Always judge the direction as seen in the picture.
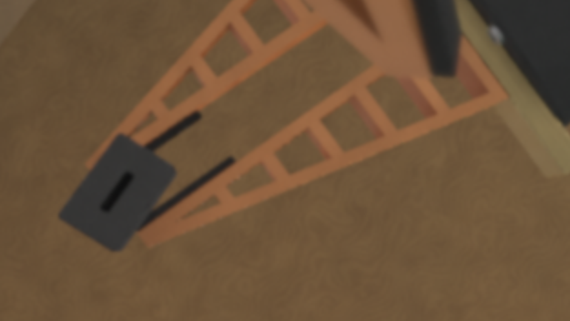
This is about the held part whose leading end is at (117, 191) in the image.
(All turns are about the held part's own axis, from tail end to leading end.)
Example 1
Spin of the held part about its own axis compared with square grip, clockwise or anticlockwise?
anticlockwise
